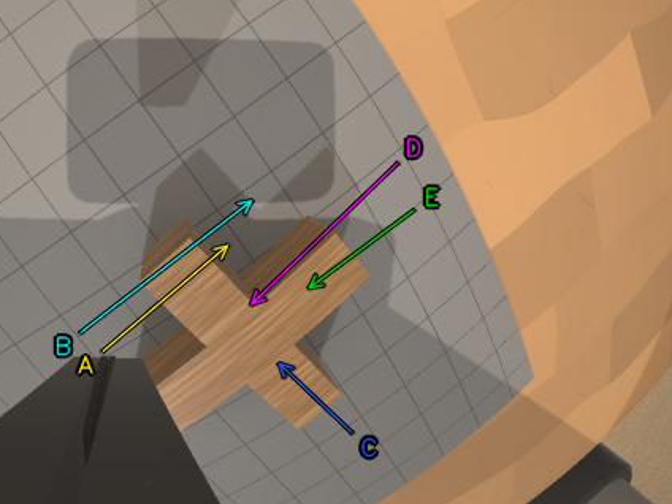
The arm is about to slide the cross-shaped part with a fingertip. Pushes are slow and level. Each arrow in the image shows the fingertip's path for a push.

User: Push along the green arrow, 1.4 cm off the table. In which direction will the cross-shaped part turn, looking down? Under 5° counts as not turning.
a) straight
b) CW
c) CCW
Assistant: a
